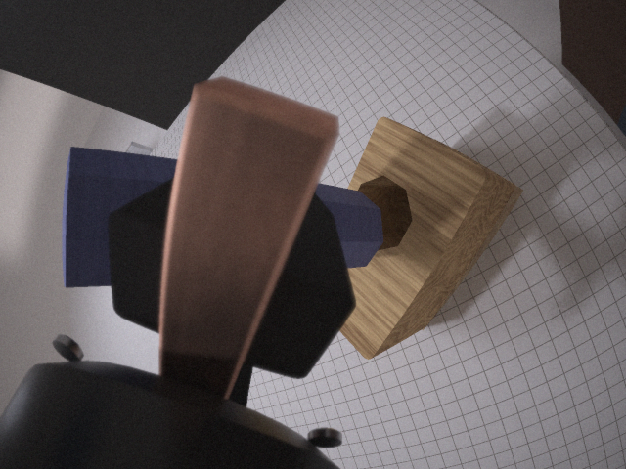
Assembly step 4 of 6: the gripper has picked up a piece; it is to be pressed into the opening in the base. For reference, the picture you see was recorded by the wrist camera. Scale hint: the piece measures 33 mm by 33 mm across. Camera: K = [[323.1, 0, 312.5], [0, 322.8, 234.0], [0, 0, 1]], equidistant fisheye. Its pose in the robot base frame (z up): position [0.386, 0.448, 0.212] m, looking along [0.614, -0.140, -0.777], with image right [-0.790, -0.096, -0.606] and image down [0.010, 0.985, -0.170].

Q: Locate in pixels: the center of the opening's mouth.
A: [378, 213]
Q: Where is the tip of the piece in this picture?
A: [350, 230]
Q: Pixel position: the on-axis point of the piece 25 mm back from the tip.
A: [311, 228]
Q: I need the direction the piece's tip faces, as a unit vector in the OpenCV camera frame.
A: [0.70, 0.02, 0.72]
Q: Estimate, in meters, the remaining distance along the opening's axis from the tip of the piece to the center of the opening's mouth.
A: 0.0166 m
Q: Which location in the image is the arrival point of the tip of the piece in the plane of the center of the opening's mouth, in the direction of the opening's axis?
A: [372, 229]
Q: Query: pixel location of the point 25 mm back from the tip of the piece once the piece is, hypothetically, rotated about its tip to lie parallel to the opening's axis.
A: [310, 232]
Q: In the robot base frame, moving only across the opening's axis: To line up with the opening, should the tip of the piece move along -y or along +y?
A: -y
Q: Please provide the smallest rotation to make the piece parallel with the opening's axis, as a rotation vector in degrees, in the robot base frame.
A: [-3, 2, 0]
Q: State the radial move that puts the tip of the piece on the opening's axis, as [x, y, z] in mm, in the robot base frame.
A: [-4.0, -7.0, 2.1]
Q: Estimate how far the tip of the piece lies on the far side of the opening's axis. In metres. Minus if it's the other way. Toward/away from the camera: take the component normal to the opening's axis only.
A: 0.0040
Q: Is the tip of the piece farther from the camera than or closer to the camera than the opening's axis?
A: farther
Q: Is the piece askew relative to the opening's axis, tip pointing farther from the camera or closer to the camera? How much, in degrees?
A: 2 deg farther
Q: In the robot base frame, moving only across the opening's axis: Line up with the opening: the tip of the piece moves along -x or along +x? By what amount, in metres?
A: 0.0040 m -x
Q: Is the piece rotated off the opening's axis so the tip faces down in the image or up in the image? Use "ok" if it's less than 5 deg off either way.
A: ok
